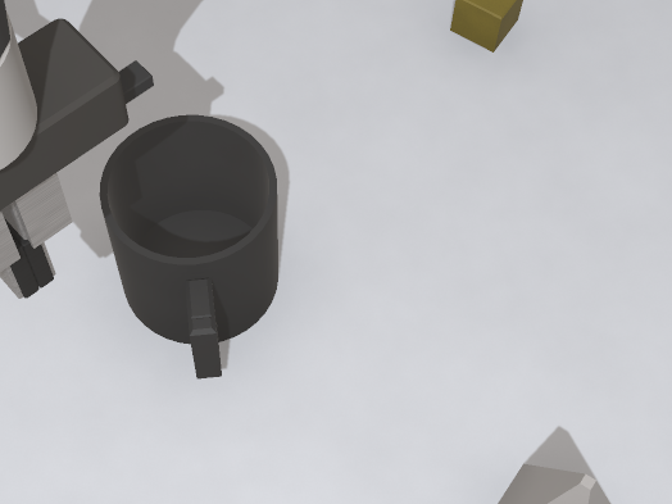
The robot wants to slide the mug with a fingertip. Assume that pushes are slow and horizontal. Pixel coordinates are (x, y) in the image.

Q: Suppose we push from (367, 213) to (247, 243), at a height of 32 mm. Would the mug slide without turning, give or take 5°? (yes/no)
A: yes
